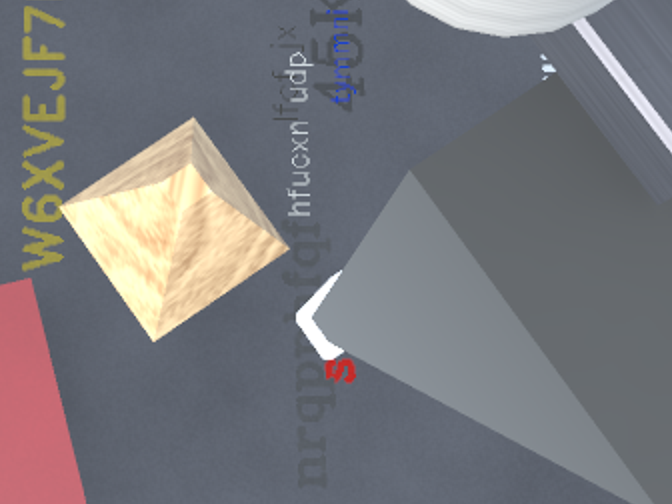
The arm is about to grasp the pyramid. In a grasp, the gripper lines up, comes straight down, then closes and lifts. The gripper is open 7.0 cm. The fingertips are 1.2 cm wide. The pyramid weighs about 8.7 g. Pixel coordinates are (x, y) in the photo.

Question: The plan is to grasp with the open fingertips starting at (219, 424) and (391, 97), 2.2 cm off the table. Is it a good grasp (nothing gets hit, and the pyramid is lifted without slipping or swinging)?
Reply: No
